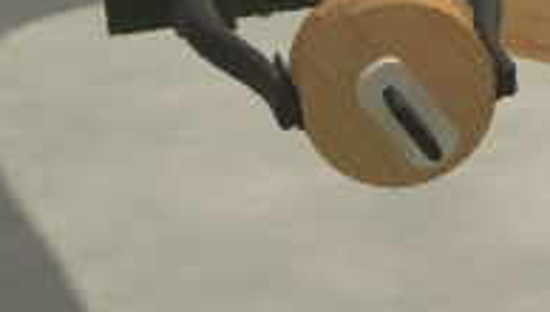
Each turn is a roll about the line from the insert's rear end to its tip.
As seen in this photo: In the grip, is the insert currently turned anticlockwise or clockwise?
anticlockwise
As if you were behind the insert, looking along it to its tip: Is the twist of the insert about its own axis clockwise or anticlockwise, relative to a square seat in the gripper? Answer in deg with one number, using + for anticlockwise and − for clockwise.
-31.8
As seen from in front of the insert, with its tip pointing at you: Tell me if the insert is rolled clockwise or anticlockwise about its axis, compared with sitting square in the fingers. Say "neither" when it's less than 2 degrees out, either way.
anticlockwise
